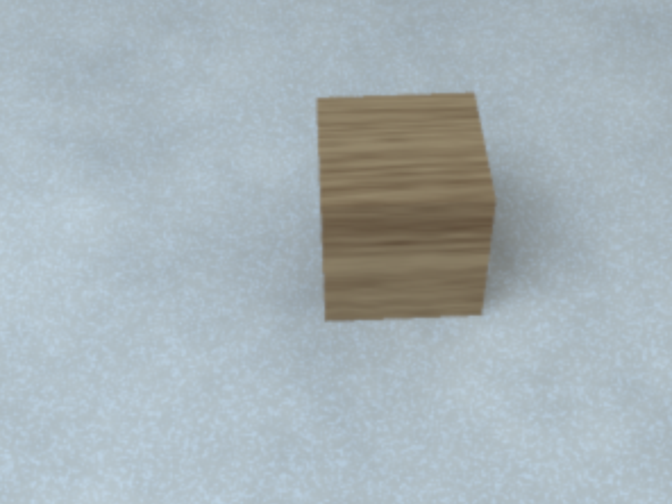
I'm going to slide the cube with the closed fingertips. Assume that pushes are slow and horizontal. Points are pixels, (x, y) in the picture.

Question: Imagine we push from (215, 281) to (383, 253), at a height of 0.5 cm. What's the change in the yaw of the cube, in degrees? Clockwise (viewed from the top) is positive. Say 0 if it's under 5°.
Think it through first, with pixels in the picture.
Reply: In the picture, it goes mostly right.
The center of mass is at (399, 207). Projected to the push's height, it's at (397, 252).
The push's line passes through the center of mass.
Pushing right, through the center of mass, slides it with almost no turn.
Answer: 0
